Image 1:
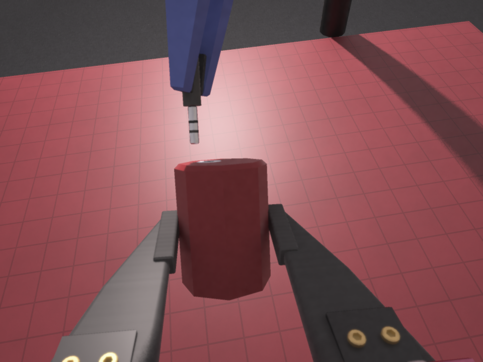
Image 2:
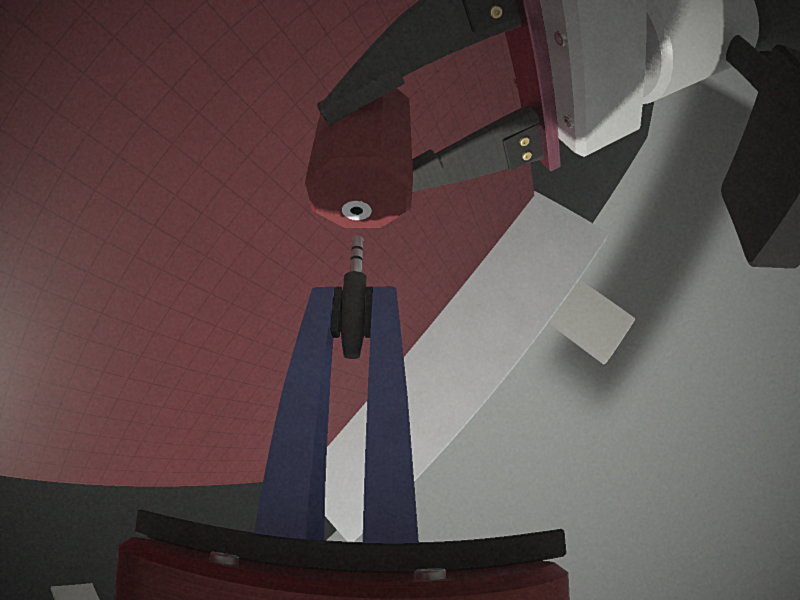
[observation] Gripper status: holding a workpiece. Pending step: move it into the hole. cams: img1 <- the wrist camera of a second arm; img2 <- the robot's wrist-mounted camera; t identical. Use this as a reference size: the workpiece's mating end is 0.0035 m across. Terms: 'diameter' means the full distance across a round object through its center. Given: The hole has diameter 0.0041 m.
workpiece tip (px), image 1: (194, 144)
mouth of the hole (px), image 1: (209, 161)
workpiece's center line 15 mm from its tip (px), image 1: (192, 103)
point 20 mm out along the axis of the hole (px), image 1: (205, 106)
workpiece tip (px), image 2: (357, 237)
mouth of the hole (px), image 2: (356, 210)
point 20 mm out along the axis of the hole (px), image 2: (352, 265)
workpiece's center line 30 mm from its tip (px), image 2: (352, 328)
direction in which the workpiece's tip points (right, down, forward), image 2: [-0.01, -0.90, 0.43]
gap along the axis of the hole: 7 mm
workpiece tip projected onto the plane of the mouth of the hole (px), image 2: (358, 221)
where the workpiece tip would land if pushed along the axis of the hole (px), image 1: (195, 161)
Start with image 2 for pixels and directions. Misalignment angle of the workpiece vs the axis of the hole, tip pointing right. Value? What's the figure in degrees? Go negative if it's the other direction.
0.0
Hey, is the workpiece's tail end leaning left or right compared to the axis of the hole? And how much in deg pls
0.0 degrees
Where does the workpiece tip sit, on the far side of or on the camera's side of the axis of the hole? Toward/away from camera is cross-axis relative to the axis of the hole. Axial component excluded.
far side
